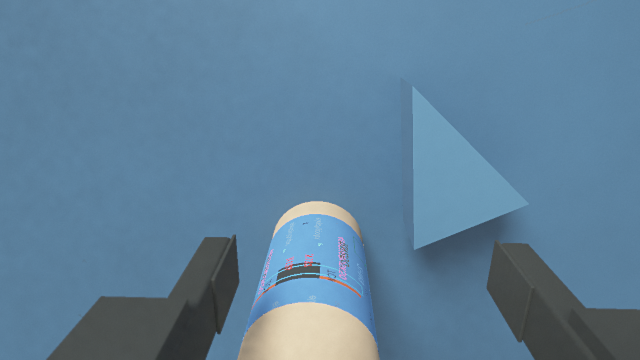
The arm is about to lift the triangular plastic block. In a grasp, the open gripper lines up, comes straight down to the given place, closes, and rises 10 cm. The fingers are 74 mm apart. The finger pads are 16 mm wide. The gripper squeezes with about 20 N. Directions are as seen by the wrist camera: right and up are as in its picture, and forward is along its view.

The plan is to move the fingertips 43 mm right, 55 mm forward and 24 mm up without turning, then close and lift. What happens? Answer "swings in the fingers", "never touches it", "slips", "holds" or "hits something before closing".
holds

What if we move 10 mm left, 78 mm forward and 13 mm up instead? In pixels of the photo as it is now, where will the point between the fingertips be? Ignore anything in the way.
(325, 202)

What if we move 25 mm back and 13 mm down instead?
(374, 338)

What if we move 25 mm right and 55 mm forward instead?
(406, 235)

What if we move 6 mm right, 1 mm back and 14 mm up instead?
(382, 214)

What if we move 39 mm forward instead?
(352, 241)

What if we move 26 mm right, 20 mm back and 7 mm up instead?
(477, 251)

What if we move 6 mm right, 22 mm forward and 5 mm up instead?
(373, 233)
